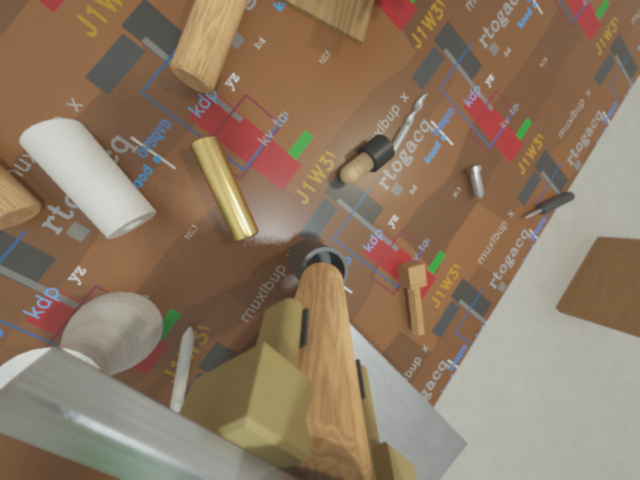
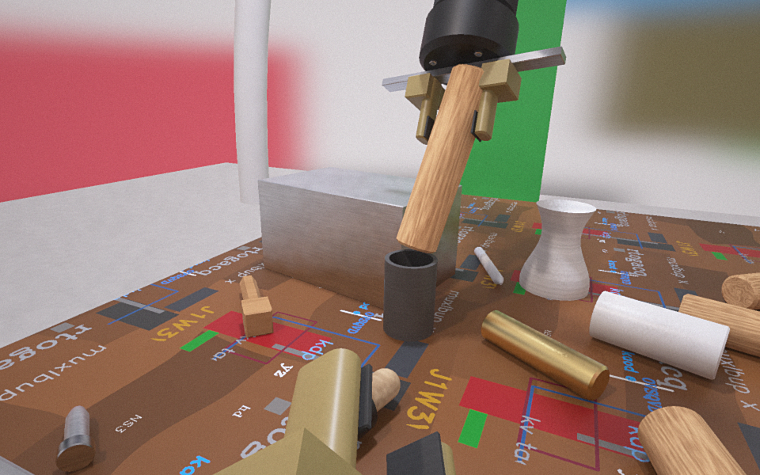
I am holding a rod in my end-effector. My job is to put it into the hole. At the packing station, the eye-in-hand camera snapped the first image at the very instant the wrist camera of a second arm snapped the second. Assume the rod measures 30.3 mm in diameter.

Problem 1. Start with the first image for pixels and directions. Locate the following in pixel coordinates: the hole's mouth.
(325, 272)
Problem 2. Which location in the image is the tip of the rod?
(321, 282)
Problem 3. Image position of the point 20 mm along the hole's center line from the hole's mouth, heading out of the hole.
(334, 278)
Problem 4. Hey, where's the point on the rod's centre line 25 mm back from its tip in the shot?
(320, 296)
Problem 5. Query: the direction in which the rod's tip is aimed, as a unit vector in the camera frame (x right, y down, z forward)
[0.04, -0.19, 0.98]
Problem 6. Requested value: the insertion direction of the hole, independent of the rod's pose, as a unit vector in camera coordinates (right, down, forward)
[-0.28, -0.10, 0.95]
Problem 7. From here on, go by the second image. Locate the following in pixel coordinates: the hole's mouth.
(411, 258)
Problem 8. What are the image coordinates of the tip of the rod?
(415, 247)
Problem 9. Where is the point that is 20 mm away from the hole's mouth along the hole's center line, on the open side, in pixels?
(412, 231)
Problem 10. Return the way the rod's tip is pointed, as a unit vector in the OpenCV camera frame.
[-0.31, 0.94, 0.15]
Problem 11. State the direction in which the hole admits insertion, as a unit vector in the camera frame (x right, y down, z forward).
[-0.02, 0.95, 0.31]
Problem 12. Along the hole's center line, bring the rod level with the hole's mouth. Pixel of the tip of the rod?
(414, 255)
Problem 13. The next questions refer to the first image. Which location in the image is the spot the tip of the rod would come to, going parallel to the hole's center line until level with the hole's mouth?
(319, 279)
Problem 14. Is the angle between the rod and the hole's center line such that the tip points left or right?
Right
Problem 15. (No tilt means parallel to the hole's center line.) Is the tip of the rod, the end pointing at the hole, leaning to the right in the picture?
Yes
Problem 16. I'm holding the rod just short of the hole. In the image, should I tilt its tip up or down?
Down
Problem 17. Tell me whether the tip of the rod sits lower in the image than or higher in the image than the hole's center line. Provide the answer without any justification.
Lower
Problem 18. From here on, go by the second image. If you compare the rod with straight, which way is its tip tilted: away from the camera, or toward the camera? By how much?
Toward the camera, 10.6 degrees
